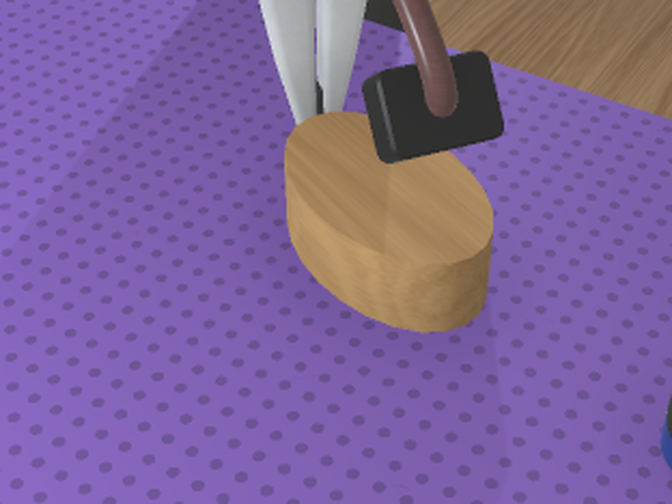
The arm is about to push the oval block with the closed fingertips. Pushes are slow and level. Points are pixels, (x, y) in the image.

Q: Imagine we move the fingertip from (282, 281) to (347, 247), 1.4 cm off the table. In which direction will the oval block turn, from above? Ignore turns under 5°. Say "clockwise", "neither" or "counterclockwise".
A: neither
